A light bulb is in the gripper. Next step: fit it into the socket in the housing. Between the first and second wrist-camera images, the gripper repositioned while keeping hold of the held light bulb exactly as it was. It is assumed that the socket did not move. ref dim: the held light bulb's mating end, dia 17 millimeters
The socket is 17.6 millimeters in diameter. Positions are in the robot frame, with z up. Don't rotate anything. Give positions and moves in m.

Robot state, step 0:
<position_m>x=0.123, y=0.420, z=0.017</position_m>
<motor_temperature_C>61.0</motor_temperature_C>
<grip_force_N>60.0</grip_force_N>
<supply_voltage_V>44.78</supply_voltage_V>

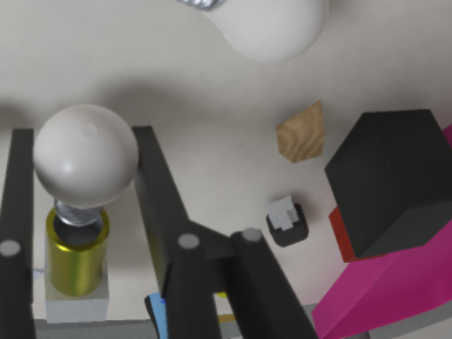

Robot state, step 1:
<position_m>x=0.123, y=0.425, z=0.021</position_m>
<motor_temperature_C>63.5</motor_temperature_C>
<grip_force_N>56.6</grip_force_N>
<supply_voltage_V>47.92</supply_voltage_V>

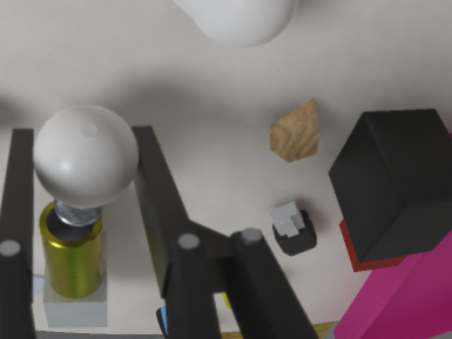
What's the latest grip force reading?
56.6 N
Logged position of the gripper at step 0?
x=0.123, y=0.420, z=0.017
